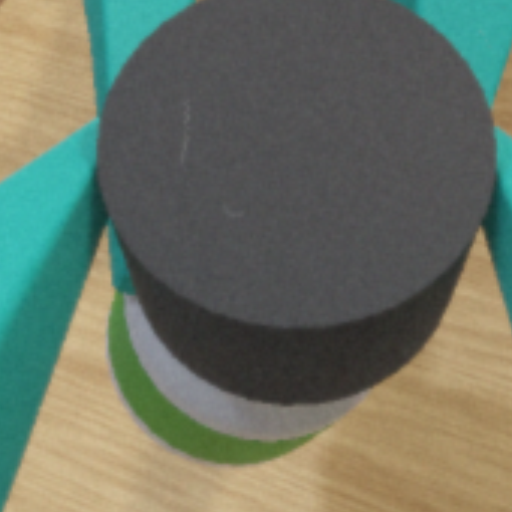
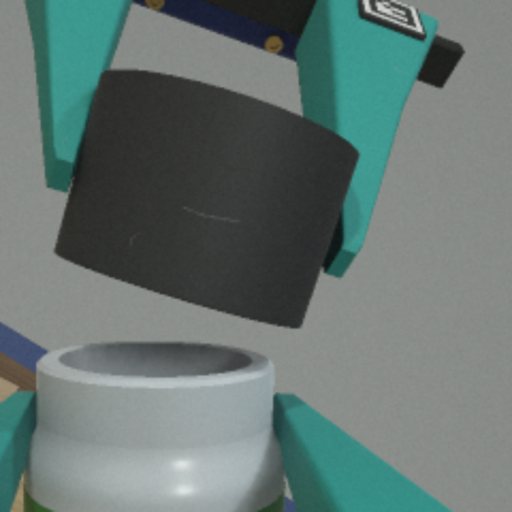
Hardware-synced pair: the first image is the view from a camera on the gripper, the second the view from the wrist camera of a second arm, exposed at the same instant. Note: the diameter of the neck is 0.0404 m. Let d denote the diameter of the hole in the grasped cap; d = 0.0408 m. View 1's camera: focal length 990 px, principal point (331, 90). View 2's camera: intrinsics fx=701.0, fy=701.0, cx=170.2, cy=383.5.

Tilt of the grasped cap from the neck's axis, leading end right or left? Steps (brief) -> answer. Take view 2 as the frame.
Leading end at (178, 289)
20 mm back along its center line: (212, 174)
If it were straight, that would be at (180, 168)
The difference has a component of 33.0 px right
At about 5.96 px/mm, that's 33.0 / 5.96 = 5.5 mm
Its tail end leans asin(5.5 / 20) = 16° that way, so its leading end points left
So: Left
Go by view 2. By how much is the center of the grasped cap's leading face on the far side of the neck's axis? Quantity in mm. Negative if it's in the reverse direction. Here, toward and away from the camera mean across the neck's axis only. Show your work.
View 2: leading end at (178, 289), neck at (155, 357)
View 1: leading end at (295, 241), neck at (300, 251)
Let g be the gap along the axis, d the offset away from view 2's camera, and s the offset to the right in view 2
s ≈ 3.7 mm
In view 2 it looks 12.0 mm out along the axis: 0.98 g + 0.17 d = 12.0
In view 1 it looks 0.6 mm out along the axis: 0.46 g - 0.78 d - 0.43 s = 0.6
Solving: g = 11.6 mm, d = 4.0 mm
So: 4.0
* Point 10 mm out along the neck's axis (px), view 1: (321, 225)
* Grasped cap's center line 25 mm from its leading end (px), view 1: (297, 151)
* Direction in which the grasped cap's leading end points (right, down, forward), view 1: [-0.04, 0.54, 0.84]
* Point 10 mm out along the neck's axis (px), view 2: (156, 299)
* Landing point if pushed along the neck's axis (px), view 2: (177, 354)
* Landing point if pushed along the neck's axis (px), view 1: (273, 270)
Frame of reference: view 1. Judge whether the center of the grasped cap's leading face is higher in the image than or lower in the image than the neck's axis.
Lower
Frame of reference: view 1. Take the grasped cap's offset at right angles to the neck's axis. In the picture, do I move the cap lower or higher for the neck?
Move it higher in the picture.
